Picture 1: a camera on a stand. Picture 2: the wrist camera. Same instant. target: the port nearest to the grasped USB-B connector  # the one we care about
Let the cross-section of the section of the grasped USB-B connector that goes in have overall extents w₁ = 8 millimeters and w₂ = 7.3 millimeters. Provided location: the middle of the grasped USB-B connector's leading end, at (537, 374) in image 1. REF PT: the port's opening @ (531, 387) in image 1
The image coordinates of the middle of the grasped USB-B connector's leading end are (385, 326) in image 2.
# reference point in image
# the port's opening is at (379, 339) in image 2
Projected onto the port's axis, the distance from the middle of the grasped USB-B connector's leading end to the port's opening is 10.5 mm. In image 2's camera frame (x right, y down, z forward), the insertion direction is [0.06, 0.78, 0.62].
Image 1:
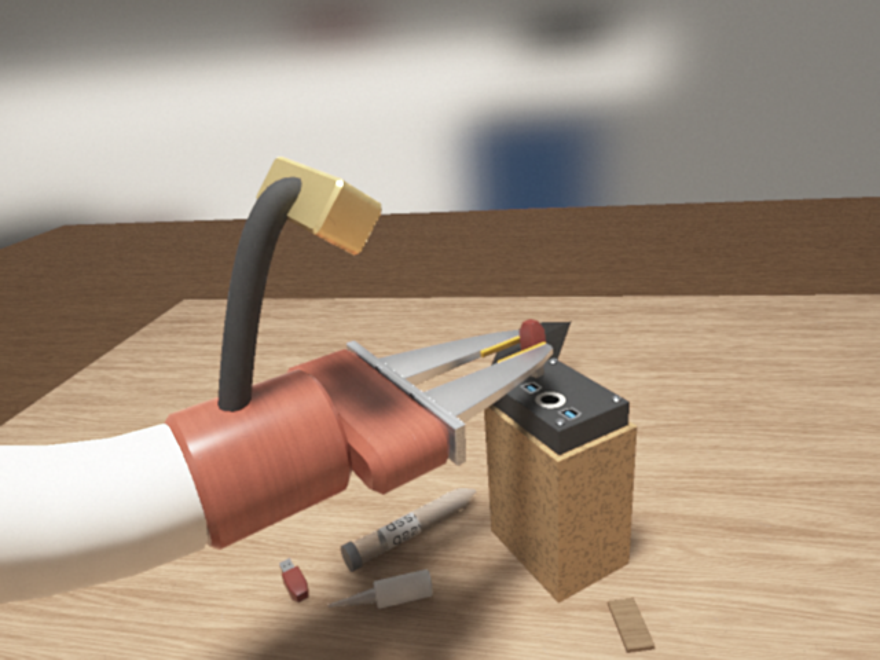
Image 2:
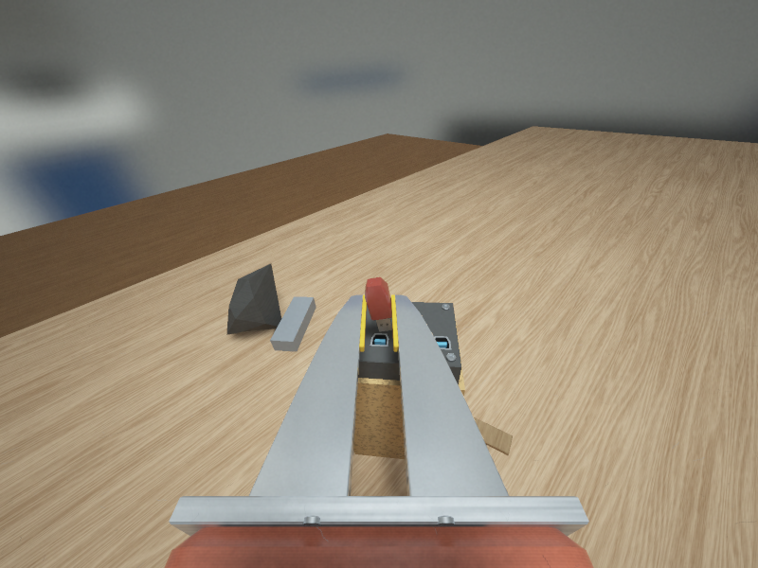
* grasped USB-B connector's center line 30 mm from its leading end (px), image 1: (531, 329)
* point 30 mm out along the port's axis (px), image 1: (530, 344)
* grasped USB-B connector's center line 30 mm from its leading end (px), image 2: (376, 289)
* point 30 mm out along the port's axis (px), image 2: (376, 303)
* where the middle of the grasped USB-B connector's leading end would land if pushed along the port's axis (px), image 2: (386, 338)
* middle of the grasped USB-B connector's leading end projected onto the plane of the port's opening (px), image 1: (537, 389)
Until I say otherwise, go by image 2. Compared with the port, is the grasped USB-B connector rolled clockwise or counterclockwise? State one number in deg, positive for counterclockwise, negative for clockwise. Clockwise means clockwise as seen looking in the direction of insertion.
7
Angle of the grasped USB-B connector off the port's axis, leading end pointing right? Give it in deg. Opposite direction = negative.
8
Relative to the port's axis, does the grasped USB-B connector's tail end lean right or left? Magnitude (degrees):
left, 8°
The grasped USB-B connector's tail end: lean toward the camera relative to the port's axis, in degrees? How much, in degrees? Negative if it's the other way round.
1
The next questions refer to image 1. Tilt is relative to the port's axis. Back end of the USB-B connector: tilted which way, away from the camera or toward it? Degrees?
Away from the camera, 5°
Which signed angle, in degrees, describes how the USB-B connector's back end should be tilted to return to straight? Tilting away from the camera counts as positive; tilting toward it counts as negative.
-5°
